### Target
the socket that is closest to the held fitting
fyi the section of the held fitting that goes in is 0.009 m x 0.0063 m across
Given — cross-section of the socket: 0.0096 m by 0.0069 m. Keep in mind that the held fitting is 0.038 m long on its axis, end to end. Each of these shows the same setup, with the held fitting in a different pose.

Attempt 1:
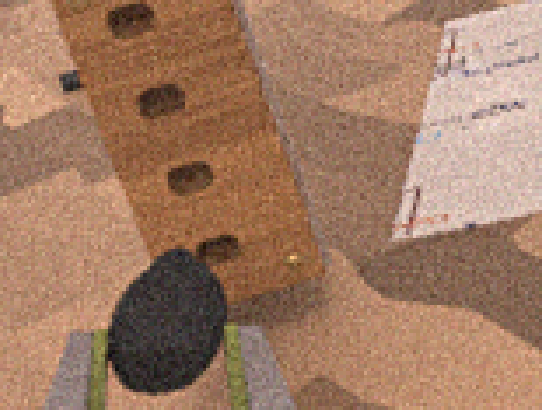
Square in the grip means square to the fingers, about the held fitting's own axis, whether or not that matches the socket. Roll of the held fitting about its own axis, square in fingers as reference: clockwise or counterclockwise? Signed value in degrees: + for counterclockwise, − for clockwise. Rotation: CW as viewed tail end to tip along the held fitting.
19

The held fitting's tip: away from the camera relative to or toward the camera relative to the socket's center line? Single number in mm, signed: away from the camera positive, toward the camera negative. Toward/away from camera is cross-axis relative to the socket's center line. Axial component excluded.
3.1

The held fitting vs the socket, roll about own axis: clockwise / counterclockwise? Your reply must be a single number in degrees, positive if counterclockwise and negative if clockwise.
1
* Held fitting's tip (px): (177, 254)
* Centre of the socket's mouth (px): (190, 180)

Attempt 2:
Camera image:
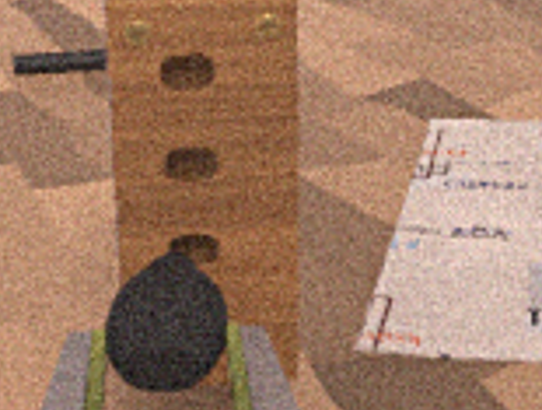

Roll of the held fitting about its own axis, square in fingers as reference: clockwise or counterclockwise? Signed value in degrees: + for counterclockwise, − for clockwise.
2

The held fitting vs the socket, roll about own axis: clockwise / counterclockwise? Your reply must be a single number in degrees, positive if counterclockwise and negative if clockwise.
1
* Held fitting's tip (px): (173, 258)
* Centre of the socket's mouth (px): (194, 252)
